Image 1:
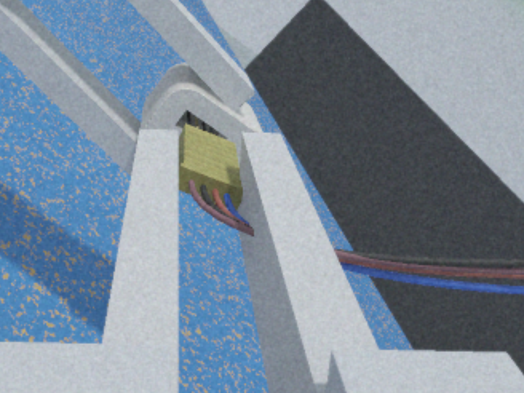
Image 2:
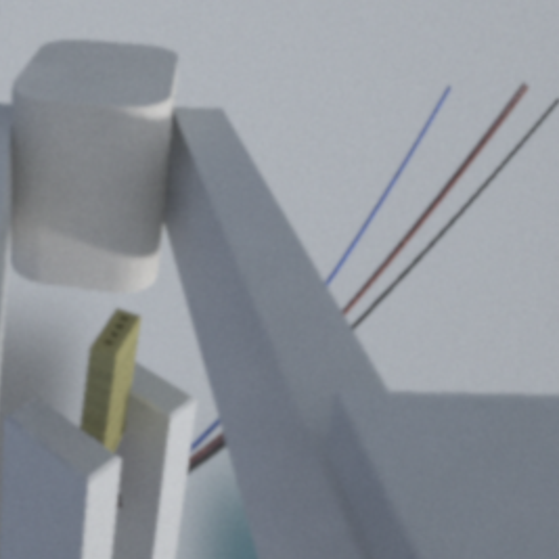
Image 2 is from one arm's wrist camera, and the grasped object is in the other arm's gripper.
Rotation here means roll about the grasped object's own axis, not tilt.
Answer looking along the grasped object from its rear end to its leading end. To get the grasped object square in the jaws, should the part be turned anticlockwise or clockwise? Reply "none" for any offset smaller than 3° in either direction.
Anticlockwise
